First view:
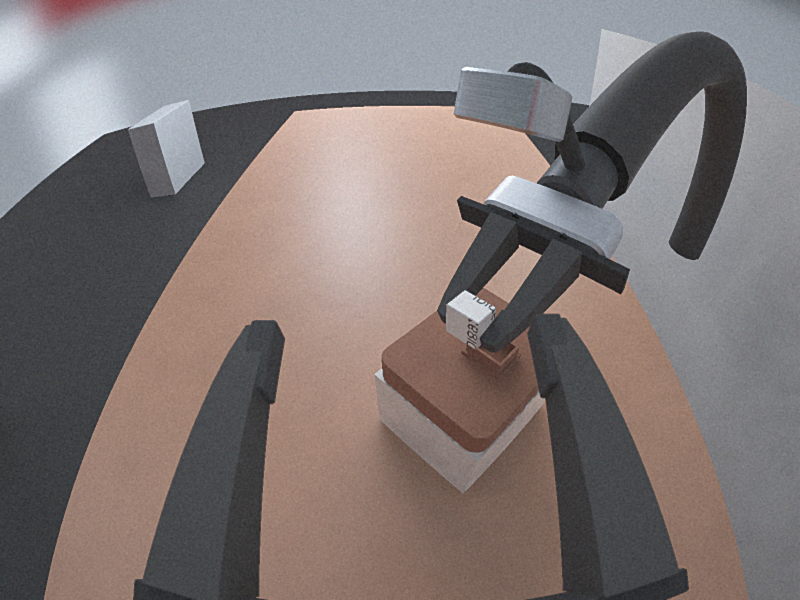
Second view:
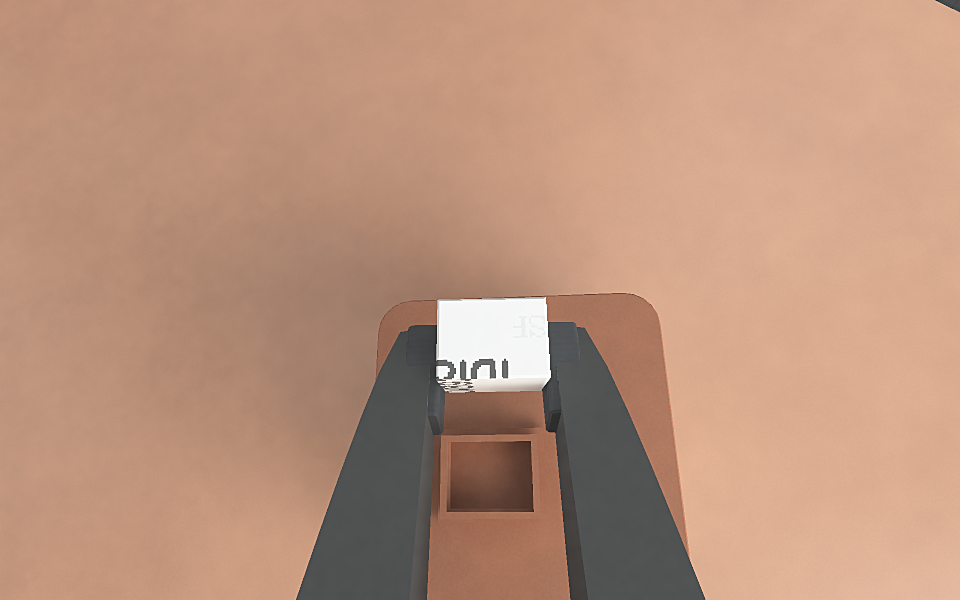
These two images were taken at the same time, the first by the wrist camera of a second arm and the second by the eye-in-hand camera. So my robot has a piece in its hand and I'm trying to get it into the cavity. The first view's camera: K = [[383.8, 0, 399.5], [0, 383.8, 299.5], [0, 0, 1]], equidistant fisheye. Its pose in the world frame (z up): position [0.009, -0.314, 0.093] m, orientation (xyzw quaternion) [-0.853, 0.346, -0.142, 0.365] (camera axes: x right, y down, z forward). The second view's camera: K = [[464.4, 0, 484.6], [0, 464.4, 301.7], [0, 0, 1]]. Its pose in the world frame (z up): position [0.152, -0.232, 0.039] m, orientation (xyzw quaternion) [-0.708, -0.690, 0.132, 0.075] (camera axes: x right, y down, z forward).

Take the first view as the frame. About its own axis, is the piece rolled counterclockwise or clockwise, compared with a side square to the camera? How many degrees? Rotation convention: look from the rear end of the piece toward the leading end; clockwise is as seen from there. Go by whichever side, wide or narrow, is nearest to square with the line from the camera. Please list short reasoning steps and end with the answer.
Across its leading end, its midline runs from (455, 324) to (483, 341)
Square to the camera, that would run from (451, 331) to (487, 334)
So it's rolled about 35° clockwise
=> 35 deg clockwise
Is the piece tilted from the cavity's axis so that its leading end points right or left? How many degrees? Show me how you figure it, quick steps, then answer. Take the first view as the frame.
Leading end at (469, 332)
20 mm back along its center line: (471, 306)
If it were straight, that would be at (473, 307)
The difference has a component of 2.4 px left
At about 1.89 px/mm, that's 2.4 / 1.89 = 1.3 mm
Its rear end leans asin(1.3 / 20) = 4° that way, so its leading end points right
=> 4 deg right
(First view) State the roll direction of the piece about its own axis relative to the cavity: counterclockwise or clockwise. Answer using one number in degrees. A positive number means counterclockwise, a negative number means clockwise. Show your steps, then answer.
Across its leading end, its midline runs from (455, 324) to (483, 341)
Matched to the cavity, that would run from (455, 324) to (483, 341)
So it's rolled about 0°
=> 0
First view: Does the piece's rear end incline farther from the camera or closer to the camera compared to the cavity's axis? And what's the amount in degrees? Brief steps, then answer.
If it were straight, the piece would be seen about 42° from end-on
It's seen about 43° from end-on
Its rear end leans 43 - 42 = 1° farther from the camera, so its leading end points closer to the camera
=> 1 deg farther
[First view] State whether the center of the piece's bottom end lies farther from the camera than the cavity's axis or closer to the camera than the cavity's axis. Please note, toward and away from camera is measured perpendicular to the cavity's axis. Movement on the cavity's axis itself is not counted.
closer
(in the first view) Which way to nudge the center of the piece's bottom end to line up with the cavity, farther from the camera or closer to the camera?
farther
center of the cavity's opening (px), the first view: (493, 344)
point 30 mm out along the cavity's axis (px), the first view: (502, 313)
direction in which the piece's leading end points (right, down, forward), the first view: [0.07, 0.74, 0.67]
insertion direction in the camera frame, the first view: [0.01, 0.72, 0.69]
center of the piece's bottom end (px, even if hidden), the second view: (492, 357)
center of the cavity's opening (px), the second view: (489, 476)
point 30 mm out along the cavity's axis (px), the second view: (479, 485)
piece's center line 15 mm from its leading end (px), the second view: (492, 343)
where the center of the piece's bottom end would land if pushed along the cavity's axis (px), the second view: (500, 376)
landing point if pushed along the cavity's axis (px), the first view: (462, 366)
